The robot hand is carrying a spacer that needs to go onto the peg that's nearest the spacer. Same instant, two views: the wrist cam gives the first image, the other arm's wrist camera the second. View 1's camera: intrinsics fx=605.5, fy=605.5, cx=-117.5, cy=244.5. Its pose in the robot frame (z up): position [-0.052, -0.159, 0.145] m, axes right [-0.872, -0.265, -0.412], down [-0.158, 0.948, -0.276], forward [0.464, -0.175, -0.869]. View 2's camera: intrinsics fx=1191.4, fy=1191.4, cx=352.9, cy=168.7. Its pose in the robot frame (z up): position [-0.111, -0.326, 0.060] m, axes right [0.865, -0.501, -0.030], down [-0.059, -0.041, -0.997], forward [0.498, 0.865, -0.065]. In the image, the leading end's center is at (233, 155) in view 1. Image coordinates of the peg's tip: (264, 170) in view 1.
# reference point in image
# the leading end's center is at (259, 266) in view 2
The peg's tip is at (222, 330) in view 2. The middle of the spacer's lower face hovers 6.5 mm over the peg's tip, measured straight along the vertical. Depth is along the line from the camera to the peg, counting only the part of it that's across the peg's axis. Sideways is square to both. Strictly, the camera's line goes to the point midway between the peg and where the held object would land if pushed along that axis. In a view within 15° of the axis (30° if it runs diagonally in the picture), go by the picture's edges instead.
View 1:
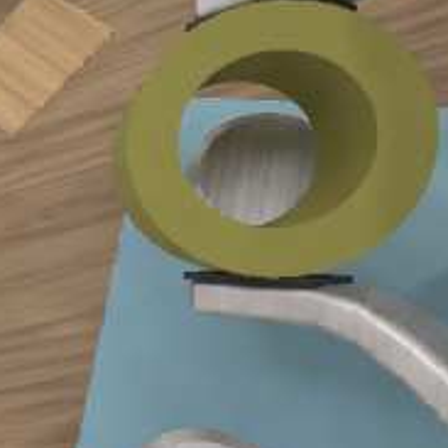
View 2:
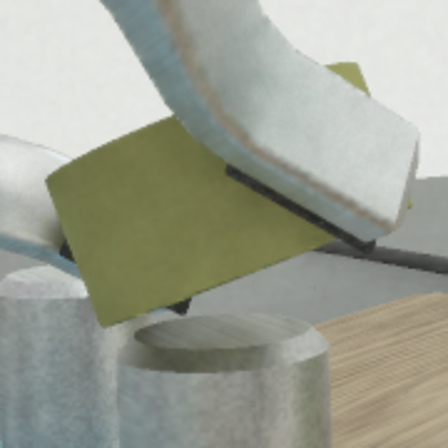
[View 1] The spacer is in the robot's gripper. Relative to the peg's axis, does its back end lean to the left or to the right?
right
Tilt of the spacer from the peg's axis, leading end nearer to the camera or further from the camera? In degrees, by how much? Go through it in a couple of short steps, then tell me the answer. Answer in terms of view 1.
Leading end at (233, 155)
10 mm back along its center line: (255, 146)
If it were straight, that would be at (239, 128)
The difference has a component of 14.2 px nearer to the camera
At about 6.41 px/mm, that's 14.2 / 6.41 = 2.2 mm
Its back end leans asin(2.2 / 10) = 13° that way, so its leading end points further from the camera
So: further, 13 degrees
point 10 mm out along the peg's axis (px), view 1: (273, 146)
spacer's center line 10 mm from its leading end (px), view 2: (227, 184)
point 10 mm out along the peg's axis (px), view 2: (219, 240)
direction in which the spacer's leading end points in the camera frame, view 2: [0.36, 0.93, -0.03]
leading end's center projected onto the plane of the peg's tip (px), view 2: (261, 323)
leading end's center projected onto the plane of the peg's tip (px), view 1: (229, 171)
